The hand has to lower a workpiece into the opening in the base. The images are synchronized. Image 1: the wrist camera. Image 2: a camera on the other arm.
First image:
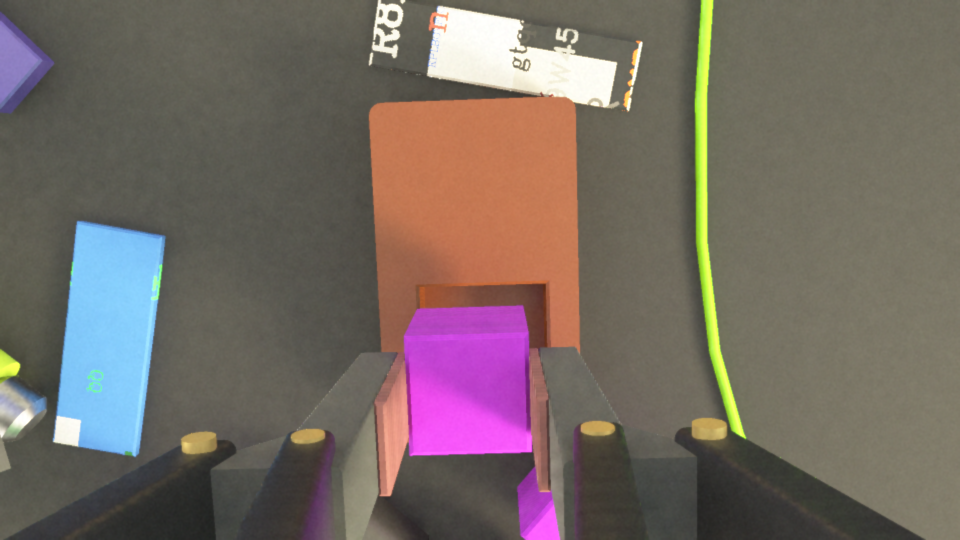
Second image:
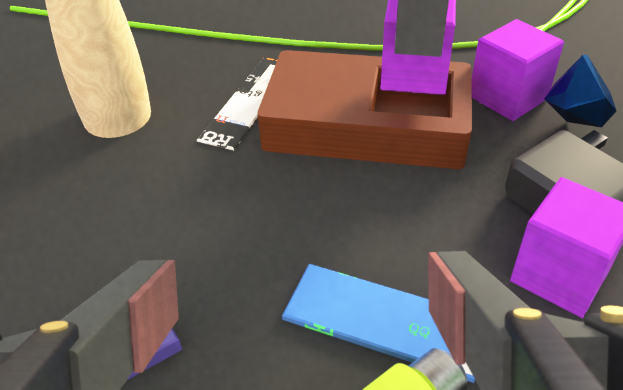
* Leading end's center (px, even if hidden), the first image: (472, 357)
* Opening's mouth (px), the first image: (484, 347)
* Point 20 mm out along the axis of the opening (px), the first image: (483, 368)
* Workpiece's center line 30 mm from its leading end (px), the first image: (468, 394)
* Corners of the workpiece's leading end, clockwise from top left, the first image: (421, 311), (519, 308), (521, 403), (426, 405)
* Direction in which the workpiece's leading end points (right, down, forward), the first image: [0.01, -0.14, 0.99]
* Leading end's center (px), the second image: (414, 75)
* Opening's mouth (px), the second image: (412, 90)
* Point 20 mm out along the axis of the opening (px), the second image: (416, 48)
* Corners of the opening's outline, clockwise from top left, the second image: (378, 66), (451, 71), (450, 116), (370, 109)
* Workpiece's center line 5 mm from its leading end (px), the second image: (415, 65)
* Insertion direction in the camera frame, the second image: [0.03, 0.71, 0.70]
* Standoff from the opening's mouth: 9.1 mm
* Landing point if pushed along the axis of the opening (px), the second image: (412, 94)
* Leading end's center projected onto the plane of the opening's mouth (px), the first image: (473, 348)
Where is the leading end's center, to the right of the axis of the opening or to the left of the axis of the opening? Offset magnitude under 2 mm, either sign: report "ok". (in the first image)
Left
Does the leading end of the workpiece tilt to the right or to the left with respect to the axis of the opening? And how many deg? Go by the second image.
0.0 degrees
